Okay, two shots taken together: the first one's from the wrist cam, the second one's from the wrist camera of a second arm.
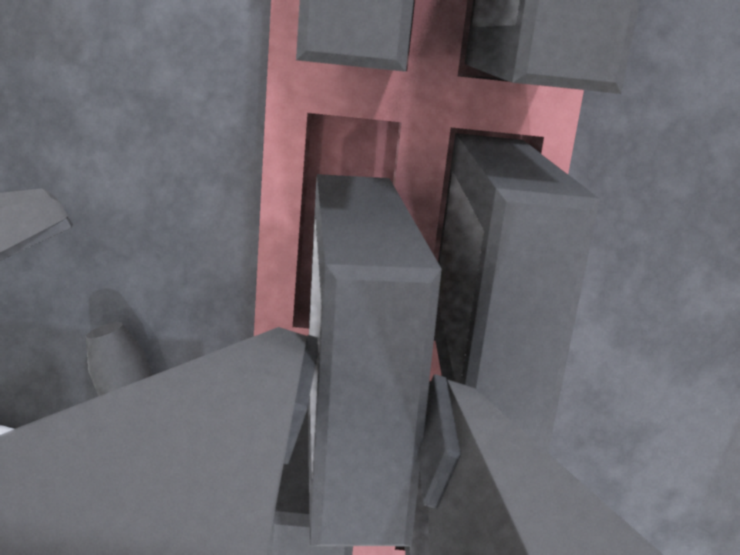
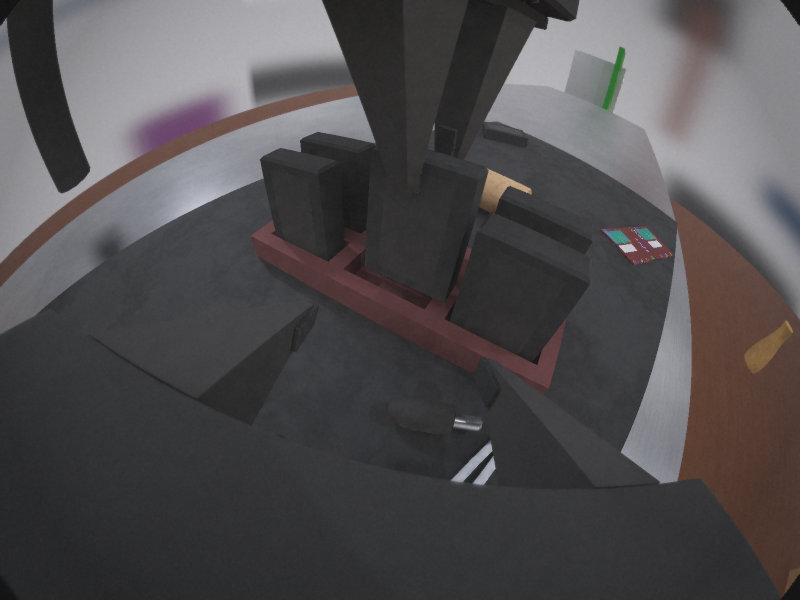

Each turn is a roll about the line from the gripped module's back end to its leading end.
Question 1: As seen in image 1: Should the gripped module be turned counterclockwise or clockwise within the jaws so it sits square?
clockwise
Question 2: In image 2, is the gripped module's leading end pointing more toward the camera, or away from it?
away
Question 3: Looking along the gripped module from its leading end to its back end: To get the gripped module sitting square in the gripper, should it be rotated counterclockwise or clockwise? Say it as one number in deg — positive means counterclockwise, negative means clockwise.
15
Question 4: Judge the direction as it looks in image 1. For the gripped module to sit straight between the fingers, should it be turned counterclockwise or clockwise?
clockwise
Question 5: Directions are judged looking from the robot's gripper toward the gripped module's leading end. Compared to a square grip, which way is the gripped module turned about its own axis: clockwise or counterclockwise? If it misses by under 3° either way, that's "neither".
counterclockwise
